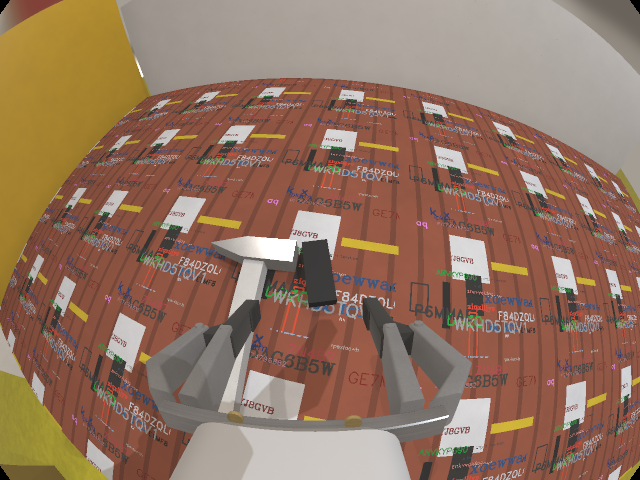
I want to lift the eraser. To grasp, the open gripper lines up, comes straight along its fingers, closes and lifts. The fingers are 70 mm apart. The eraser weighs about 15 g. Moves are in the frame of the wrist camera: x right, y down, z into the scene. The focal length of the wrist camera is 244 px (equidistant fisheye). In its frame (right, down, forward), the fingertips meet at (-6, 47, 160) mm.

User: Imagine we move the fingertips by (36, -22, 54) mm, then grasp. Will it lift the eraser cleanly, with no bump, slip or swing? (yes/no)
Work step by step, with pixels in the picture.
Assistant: Open fingertips: (314, 269) and (391, 266)
Their height above the table: 11 mm
Way in: a finger hits the eraser at (305, 279).
Answer: no
